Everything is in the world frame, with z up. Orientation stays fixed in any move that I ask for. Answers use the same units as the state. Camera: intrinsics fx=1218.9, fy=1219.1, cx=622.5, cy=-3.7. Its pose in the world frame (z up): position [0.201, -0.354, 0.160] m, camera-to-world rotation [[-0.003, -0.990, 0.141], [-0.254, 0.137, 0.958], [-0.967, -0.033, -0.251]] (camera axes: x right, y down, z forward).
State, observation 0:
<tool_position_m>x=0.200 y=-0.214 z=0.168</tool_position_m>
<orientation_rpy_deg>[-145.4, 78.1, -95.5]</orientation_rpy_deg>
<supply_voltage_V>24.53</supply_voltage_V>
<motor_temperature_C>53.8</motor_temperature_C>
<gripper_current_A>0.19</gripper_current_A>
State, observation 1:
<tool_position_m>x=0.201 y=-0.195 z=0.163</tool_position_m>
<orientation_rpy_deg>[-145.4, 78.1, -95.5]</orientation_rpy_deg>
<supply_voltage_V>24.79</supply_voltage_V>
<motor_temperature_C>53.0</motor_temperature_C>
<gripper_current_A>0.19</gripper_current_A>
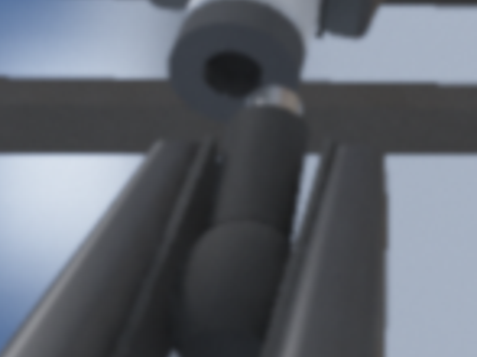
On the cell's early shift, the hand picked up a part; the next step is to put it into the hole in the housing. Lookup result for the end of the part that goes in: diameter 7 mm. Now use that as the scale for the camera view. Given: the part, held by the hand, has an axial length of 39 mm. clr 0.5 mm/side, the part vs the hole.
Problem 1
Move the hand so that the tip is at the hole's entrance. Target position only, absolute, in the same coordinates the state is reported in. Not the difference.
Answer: x=0.205 y=-0.189 z=0.169
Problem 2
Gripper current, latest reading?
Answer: 0.19 A
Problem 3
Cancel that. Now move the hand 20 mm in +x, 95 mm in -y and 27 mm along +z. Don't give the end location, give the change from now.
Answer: x=0.020 y=-0.095 z=0.027
